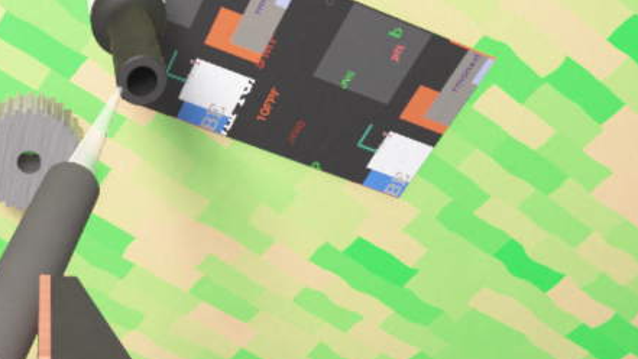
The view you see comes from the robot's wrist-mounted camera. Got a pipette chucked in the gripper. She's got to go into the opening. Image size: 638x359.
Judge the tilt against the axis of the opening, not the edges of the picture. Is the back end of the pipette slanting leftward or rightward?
It slants leftward.
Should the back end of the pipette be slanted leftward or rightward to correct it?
It should be slanted rightward.
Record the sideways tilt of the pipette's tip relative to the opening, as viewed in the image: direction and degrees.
Right, 18°
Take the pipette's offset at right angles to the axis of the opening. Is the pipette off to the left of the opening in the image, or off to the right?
It's off to the left.
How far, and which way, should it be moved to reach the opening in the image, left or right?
5.4 mm right
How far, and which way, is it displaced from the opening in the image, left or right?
5.4 mm left
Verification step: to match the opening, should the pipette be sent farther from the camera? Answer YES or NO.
YES
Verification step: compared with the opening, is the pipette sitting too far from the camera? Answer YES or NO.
NO
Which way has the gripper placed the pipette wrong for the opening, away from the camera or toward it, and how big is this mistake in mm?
Toward the camera, 2.5 mm.
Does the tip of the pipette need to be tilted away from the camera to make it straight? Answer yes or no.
yes
